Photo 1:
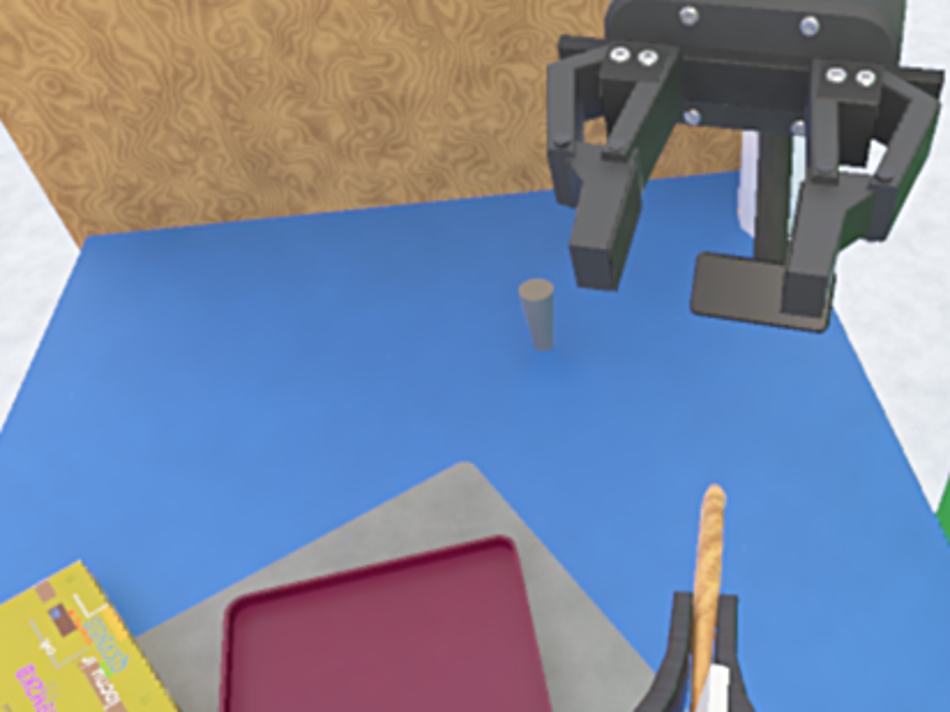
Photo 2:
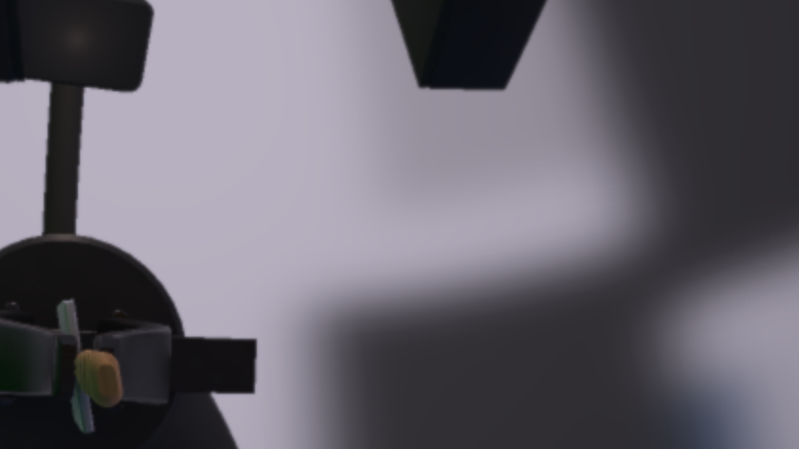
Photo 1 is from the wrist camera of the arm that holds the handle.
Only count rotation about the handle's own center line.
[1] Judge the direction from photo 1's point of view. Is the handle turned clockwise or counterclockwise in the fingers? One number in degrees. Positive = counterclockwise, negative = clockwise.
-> -12.0

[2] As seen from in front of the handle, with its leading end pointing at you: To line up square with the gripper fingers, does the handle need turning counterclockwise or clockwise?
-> Clockwise
